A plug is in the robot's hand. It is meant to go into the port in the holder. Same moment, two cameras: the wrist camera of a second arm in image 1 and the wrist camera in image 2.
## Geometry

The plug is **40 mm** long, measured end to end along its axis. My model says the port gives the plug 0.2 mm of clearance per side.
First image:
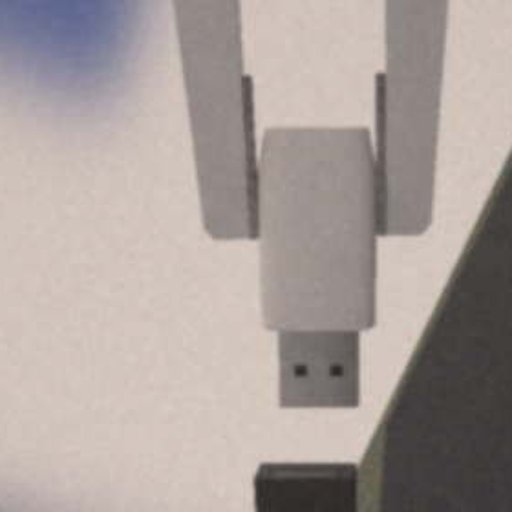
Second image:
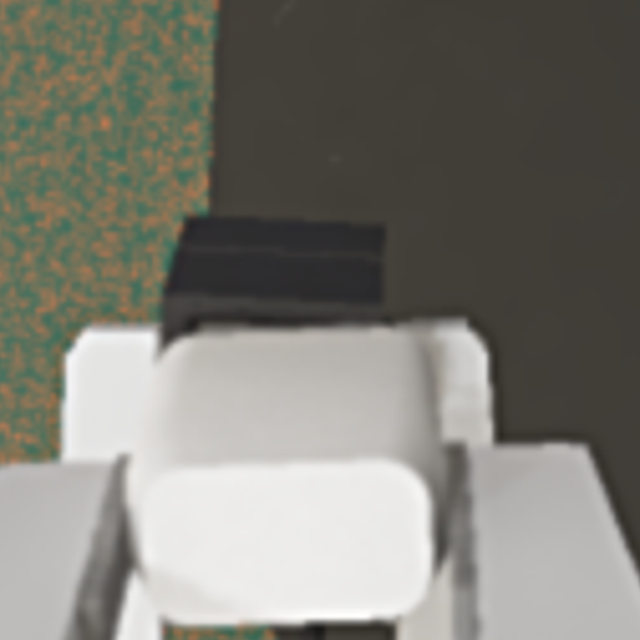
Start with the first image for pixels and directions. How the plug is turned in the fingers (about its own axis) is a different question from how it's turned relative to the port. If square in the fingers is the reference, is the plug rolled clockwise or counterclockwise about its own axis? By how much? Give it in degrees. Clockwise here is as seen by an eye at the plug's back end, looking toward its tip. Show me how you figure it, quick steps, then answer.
Across its tip, its midline runs from [279, 405] to [358, 404]
Square in the fingers, that would run from [279, 405] to [358, 404]
So it's rolled about 0°
So: 0 deg
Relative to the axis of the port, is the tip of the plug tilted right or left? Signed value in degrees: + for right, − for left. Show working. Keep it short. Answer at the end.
Tip at [319, 404]
30 mm back along its center line: [317, 202]
If it were straight, that would be at [313, 202]
The difference has a component of 3.9 px right
At about 6.96 px/mm, that's 3.9 / 6.96 = 0.6 mm
Its back end leans asin(0.6 / 30) = 1° that way, so its tip points left
So: -1
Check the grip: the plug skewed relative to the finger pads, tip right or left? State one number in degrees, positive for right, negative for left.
-1
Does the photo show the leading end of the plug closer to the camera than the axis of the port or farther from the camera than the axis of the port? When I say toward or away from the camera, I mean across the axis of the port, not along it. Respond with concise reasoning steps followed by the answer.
The first image: tip at [319, 404], port at [305, 470]
The second image: tip at [298, 360], port at [270, 352]
Let g be the gap along the axis, d the offset away from the first image's camera, and s the offset to the right in the first image
s ≈ 2.4 mm
In the first image it looks 9.9 mm out along the axis: 0.94 g + 0.33 d = 9.9
In the second image it looks 0.2 mm out along the axis: 0.28 g - 0.94 d - 0.19 s = 0.2
Solving: g = 9.8 mm, d = 2.2 mm
So: Farther
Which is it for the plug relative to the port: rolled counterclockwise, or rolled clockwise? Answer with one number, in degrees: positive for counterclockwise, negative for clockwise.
+5
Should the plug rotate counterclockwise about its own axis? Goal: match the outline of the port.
No
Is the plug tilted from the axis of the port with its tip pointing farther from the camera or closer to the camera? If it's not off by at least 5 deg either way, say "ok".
ok
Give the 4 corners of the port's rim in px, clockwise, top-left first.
[267, 465], [347, 465], [344, 476], [263, 475]
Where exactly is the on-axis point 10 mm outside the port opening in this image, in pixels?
[303, 407]
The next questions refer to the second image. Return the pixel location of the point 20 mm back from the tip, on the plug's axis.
[293, 440]
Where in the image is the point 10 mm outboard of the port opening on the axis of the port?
[263, 395]
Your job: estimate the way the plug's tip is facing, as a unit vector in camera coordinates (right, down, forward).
[-0.02, -0.15, 0.99]
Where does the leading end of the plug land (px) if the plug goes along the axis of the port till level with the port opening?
[303, 320]
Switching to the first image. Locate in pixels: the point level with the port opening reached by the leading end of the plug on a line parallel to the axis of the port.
[321, 465]
